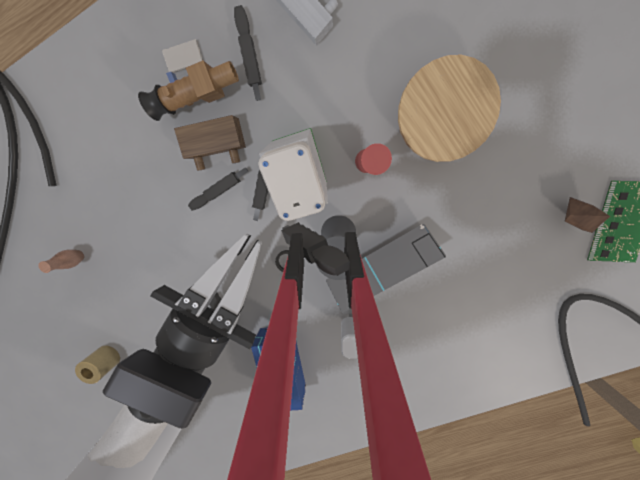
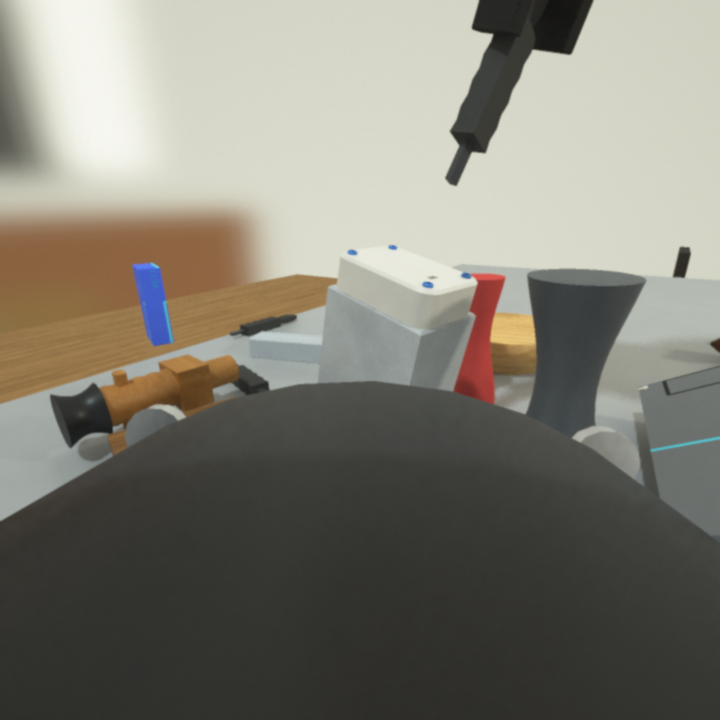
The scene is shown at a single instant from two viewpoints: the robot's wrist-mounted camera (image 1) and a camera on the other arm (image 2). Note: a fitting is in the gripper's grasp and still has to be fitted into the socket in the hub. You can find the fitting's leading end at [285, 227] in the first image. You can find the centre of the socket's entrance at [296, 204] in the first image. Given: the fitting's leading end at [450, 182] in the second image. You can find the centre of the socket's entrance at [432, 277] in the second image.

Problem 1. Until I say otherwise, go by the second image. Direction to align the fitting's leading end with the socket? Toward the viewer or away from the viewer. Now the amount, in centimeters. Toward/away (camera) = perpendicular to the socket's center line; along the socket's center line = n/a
0.47 cm away
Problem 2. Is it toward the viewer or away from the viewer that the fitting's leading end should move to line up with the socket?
Away
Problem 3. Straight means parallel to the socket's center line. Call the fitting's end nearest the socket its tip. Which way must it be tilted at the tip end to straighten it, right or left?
right
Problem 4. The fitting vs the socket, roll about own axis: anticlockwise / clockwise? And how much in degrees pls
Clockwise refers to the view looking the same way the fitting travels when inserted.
Unclear from this view: somewhere between 6° clockwise and 23° anticlockwise. I'd look again from closer, or from another side.
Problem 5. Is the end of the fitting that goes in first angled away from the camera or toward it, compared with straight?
toward
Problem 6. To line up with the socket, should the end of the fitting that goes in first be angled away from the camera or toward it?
away
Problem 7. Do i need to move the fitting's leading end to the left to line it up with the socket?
No
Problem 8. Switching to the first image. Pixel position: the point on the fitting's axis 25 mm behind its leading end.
[299, 237]
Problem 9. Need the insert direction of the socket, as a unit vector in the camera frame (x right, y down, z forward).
[0.00, -0.47, 0.88]
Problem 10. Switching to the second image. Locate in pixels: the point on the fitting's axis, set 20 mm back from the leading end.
[476, 122]
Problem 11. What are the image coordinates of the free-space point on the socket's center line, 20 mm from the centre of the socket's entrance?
[444, 223]
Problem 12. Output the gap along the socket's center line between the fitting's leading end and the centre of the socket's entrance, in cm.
3.38
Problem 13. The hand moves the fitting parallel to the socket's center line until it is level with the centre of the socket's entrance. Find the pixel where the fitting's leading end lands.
[427, 280]
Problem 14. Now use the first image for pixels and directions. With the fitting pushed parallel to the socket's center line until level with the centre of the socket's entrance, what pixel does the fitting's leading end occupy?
[290, 208]
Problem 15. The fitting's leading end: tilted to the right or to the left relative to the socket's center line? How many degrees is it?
20° left
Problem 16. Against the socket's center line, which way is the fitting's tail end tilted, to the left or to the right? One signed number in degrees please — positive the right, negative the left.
20
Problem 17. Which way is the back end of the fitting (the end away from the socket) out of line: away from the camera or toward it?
Toward it
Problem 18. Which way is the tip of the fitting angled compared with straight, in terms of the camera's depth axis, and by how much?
Away from the camera, 18°
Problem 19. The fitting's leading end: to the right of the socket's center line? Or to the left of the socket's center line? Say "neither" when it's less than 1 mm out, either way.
Left
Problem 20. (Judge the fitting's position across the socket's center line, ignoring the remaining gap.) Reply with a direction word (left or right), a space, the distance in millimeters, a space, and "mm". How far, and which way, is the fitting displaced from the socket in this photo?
left 3.2 mm
